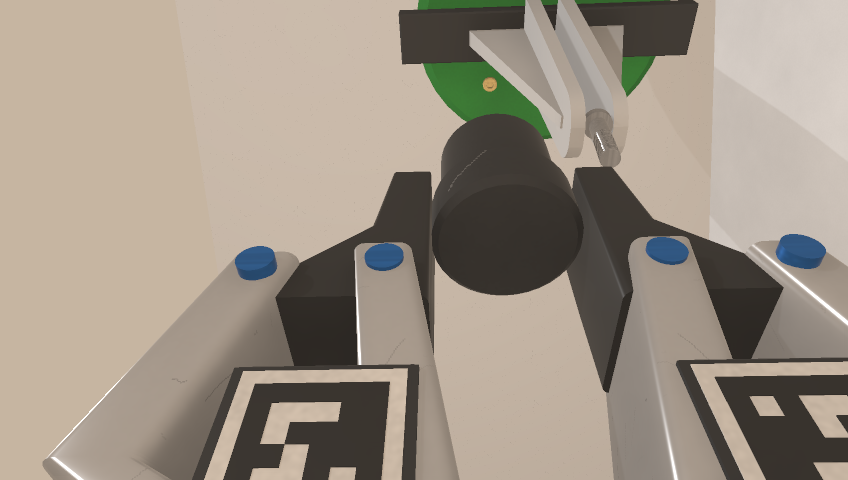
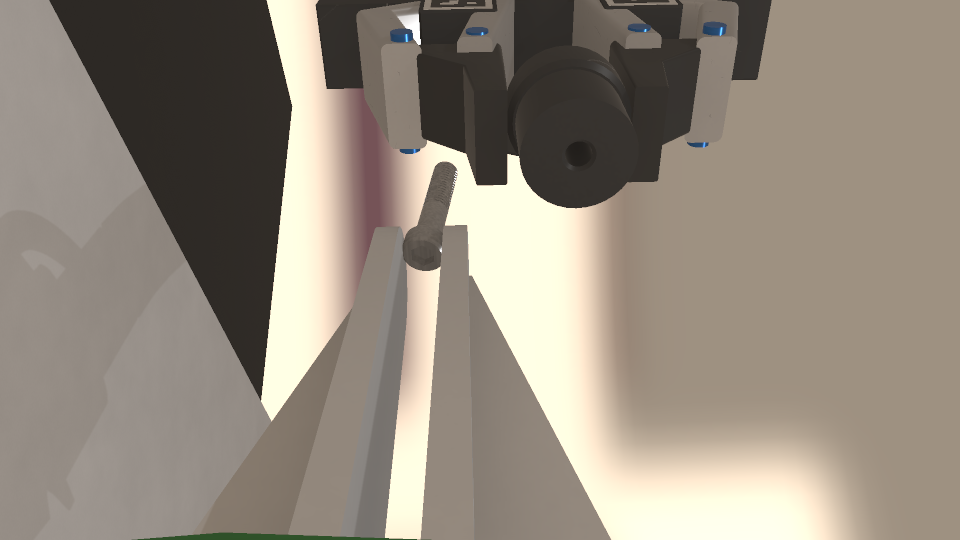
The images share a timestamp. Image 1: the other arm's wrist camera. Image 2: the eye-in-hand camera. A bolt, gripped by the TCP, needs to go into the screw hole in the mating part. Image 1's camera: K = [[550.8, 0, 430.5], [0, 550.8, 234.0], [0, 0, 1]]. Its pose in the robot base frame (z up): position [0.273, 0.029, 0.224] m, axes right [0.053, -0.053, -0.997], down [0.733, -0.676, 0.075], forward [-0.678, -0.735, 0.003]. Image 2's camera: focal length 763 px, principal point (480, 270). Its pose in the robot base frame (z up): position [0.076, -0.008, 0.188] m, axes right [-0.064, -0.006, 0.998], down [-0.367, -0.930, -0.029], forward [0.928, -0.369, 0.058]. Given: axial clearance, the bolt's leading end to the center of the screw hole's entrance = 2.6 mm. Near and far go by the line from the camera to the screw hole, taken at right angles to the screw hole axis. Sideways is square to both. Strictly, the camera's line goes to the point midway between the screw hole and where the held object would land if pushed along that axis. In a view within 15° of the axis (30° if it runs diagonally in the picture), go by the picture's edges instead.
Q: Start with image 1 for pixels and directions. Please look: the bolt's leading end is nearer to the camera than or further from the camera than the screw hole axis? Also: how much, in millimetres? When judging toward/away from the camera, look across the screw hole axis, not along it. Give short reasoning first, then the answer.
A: Image 1: tip at (610, 158), screw hole at (494, 163)
Image 2: tip at (445, 171), screw hole at (579, 155)
Let g be the gap along the axis, d the offset away from image 1's camera, and s the offset to the right in image 1
s ≈ 19.7 mm
In image 1 it looks -2.9 mm out along the axis: 0.49 g - 0.85 d + 0.17 s = -2.9
In image 2 it looks -3.9 mm out along the axis: 0.43 g + 0.7 d - 0.57 s = -3.9
Solving: g = 2.6 mm, d = 8.9 mm
Answer: further, 8.9 mm
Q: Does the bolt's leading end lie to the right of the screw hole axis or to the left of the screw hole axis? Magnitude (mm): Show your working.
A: Tip at (610, 158), screw hole at (494, 163)
Gap along the axis ≈ 2.6 mm
Pushed straight in, it lands at (613, 165)
Its miss has a component of 112.4 px to the right
Scale that way ≈ 5.69 px/mm
Offset = 112.4 / 5.69 = 19.8 mm
Answer: right, 19.8 mm
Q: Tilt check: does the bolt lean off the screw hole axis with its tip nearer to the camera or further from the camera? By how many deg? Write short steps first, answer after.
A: Tip at (610, 158)
20 mm back along its center line: (597, 124)
If it were straight, that would be at (586, 113)
The difference has a component of 13.0 px further from the camera
At about 4.13 px/mm, that's 13.0 / 4.13 = 3.1 mm
Its rear end leans asin(3.1 / 20) = 9° that way, so its tip points nearer to the camera
Answer: nearer, 9°
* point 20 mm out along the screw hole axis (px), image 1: (486, 117)
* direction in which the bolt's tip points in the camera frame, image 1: [-0.14, 0.49, -0.86]
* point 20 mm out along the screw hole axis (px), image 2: (596, 214)
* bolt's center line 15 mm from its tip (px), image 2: (430, 226)
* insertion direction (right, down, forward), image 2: [-0.01, -0.54, 0.84]
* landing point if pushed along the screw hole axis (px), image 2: (446, 164)
